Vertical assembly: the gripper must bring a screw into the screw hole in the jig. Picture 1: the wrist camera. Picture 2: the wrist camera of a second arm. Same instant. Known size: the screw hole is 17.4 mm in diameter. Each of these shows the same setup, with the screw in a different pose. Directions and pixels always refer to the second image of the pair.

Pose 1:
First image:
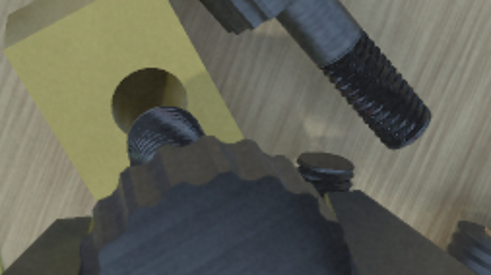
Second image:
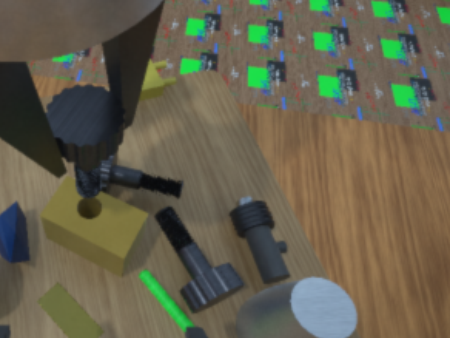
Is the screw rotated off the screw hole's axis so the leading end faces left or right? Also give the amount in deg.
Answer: 0 deg

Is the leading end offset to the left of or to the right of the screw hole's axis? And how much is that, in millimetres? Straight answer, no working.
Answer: 0.2 mm right

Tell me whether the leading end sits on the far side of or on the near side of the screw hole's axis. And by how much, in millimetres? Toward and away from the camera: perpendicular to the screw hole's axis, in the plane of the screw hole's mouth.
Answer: 0.0 mm

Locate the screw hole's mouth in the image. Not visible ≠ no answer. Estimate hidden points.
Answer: (89, 207)

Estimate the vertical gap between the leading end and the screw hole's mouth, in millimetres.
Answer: 26.2

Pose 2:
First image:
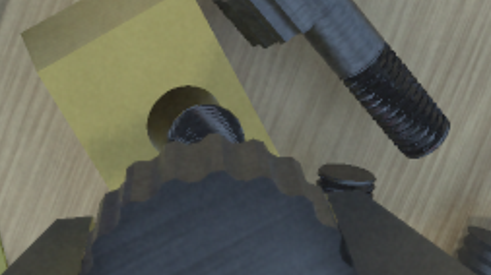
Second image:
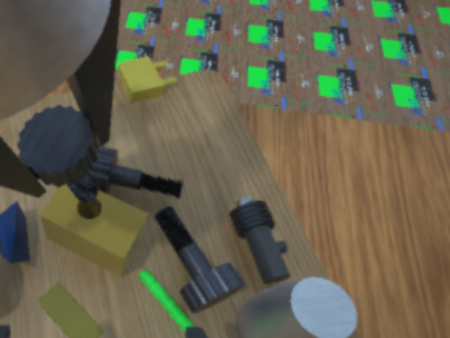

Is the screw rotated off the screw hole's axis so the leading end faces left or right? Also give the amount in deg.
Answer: 11 deg right

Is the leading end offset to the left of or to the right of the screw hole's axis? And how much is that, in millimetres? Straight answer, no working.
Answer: 1.3 mm left

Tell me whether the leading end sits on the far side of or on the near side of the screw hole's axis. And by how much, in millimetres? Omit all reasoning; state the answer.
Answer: 1.9 mm to the far side

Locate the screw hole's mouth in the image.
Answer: (89, 207)

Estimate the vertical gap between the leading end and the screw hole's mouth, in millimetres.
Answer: 18.5

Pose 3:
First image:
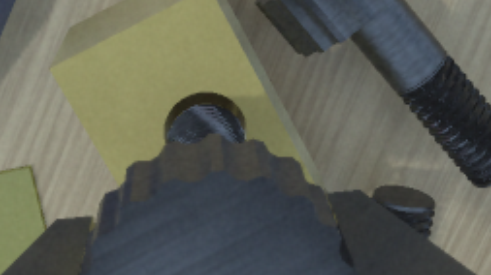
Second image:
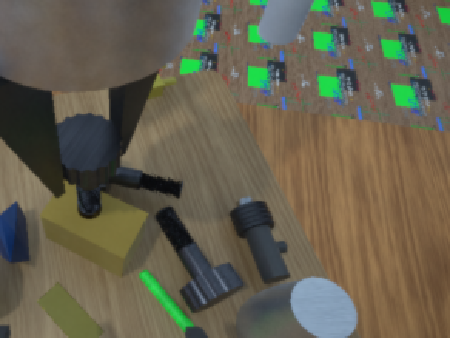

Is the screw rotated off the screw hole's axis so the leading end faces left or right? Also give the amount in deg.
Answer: 0 deg

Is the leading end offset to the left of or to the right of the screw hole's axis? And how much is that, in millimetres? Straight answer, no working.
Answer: 0.0 mm

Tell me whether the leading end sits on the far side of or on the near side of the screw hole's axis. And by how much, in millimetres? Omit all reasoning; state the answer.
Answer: 0.0 mm

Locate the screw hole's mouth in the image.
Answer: (89, 207)

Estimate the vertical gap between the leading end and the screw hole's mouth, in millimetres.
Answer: 4.8

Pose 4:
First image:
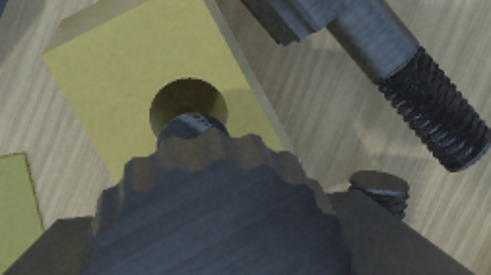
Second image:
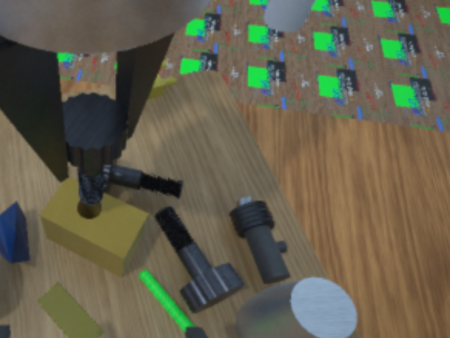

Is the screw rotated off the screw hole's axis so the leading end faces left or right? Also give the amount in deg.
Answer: 1 deg left

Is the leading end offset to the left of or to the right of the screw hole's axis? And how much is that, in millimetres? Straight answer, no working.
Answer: 1.5 mm right

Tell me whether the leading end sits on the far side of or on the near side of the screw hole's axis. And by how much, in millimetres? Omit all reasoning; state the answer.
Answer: 0.8 mm to the near side

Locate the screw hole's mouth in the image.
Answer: (89, 207)

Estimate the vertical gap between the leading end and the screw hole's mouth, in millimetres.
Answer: 18.2
